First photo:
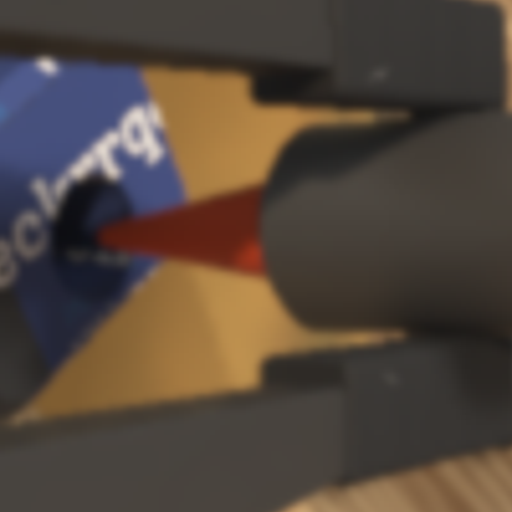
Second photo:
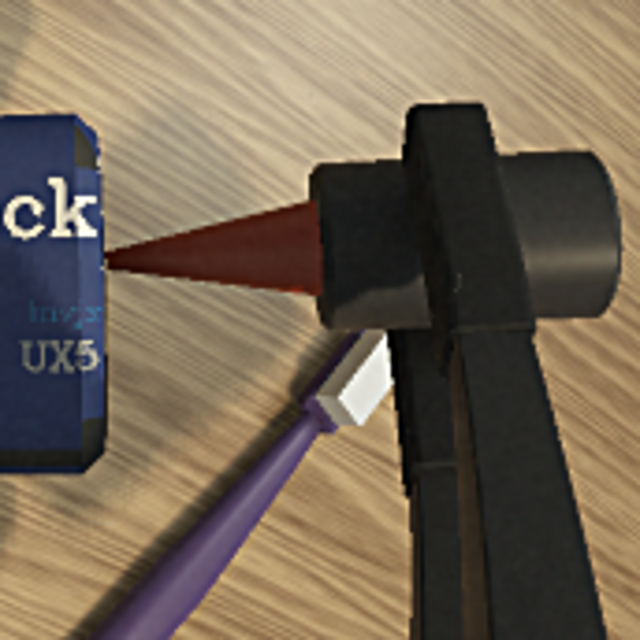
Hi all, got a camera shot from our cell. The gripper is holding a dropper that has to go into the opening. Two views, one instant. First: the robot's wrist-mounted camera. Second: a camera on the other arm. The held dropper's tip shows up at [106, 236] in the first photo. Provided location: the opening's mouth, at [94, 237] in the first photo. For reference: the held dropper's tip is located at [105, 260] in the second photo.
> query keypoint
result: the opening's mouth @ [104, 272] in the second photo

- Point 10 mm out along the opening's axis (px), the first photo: [170, 242]
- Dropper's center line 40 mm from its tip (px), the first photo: [444, 224]
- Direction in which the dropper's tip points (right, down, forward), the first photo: [-0.80, -0.01, 0.60]
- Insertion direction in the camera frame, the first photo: [-0.80, -0.08, 0.59]
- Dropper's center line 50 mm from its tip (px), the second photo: [510, 237]
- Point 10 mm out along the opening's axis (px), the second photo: [186, 270]
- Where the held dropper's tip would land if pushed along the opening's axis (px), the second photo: [104, 260]
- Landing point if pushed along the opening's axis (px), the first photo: [104, 236]
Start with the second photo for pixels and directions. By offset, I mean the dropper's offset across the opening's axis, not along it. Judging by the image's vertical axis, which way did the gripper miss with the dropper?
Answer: Up
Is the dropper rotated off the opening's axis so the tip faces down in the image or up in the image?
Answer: Down
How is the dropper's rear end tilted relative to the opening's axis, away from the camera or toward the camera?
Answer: Toward
